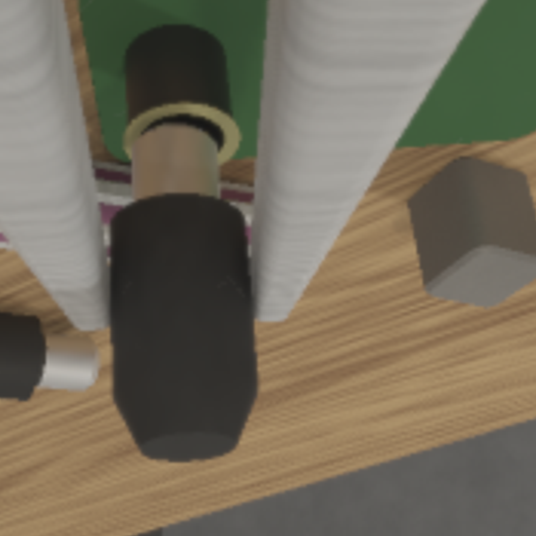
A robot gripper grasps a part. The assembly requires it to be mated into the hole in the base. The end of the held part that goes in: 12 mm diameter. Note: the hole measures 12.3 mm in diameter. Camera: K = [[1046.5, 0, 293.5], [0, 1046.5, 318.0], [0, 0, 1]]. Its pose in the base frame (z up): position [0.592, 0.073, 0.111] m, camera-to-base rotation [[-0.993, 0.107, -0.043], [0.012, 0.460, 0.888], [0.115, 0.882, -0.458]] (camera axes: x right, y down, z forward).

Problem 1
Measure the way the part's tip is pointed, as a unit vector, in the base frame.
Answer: [-0.03, -0.06, -1.00]

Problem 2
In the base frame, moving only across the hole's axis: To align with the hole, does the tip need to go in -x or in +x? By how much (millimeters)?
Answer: 1.0 mm -x

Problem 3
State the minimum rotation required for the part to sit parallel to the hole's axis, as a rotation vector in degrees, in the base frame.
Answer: [3, -2, 0]

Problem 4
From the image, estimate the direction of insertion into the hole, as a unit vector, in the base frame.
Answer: [0.00, 0.00, -1.00]

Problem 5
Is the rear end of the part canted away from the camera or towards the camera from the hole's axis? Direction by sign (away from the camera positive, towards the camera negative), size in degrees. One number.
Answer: 4

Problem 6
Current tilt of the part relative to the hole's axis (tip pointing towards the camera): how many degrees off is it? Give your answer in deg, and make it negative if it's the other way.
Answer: 4

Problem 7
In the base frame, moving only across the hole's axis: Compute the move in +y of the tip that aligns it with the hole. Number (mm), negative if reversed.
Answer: 2.2

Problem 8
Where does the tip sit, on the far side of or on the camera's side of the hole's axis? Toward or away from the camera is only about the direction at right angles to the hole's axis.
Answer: Camera's side

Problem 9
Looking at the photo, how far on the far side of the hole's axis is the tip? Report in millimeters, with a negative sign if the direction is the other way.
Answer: -2.1

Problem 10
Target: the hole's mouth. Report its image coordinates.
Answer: (182, 140)

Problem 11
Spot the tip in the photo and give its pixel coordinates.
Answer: (174, 140)

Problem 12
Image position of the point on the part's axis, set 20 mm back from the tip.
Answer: (180, 267)

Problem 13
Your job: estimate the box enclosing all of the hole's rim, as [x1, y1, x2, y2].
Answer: [138, 113, 224, 166]

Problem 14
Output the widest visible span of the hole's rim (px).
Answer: 86

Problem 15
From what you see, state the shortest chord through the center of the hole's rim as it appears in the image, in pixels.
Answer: 53

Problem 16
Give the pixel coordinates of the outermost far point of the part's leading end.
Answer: (175, 157)

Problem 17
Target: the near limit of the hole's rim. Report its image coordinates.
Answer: (180, 113)

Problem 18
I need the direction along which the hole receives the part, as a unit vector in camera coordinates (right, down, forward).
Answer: [-0.11, -0.88, 0.46]

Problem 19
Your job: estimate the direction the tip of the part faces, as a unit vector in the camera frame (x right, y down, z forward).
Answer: [-0.09, -0.91, 0.40]

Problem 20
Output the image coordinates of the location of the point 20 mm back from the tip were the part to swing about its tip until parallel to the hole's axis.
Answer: (183, 263)

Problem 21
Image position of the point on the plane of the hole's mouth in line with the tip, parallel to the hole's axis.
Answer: (173, 132)
